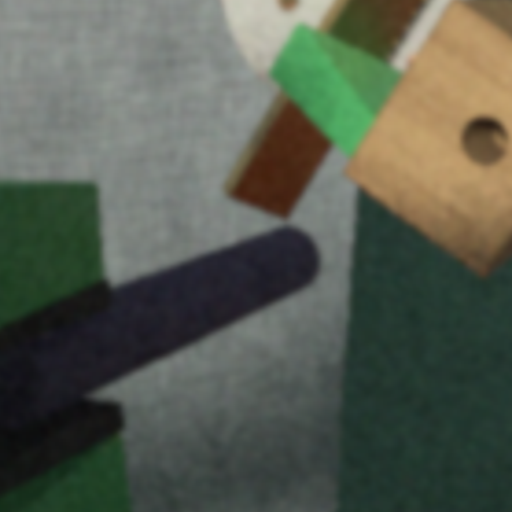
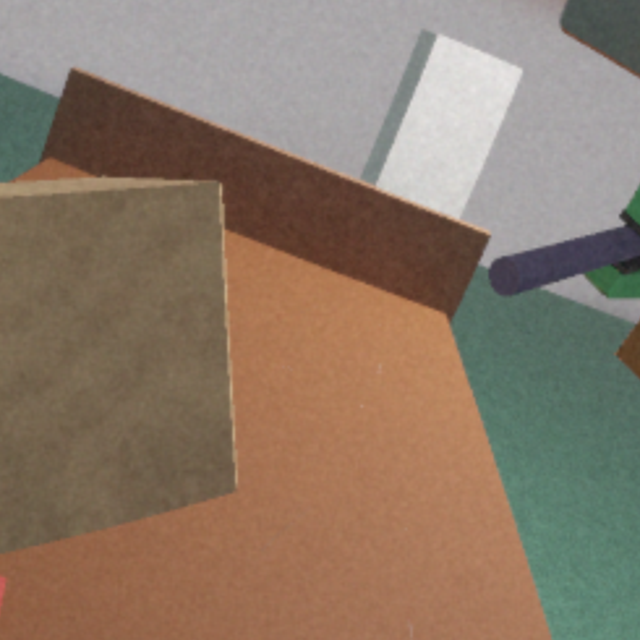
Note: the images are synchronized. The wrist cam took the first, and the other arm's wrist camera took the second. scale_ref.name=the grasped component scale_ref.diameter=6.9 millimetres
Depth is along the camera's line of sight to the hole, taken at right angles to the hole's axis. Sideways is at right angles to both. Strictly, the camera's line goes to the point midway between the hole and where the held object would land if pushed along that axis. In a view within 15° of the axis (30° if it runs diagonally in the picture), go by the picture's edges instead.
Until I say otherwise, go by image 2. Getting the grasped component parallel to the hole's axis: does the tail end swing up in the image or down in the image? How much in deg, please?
1° down

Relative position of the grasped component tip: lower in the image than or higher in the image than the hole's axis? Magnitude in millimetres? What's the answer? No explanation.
5 mm lower

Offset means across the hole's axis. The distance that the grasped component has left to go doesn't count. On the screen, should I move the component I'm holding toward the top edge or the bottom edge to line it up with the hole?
top

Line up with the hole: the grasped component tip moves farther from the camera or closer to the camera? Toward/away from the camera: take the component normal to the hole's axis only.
closer
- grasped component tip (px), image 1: [289, 258]
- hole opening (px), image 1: [485, 140]
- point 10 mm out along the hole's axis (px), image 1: [466, 147]
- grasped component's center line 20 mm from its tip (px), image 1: [196, 298]
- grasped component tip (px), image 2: [504, 276]
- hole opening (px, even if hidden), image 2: [156, 305]
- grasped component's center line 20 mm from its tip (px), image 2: [570, 258]
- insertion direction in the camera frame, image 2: [-0.80, 0.03, -0.60]
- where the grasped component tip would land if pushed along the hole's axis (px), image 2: [155, 350]
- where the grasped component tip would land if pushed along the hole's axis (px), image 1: [470, 175]

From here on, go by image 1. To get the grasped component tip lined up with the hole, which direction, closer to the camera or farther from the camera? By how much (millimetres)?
4 mm closer
